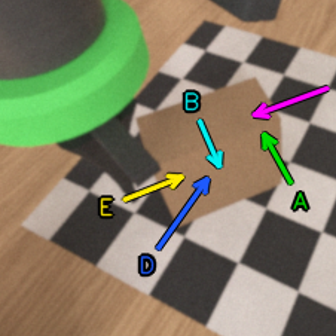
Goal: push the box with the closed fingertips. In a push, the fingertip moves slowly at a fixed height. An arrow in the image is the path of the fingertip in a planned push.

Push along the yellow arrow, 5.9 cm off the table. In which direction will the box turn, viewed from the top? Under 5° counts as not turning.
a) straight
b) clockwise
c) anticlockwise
c
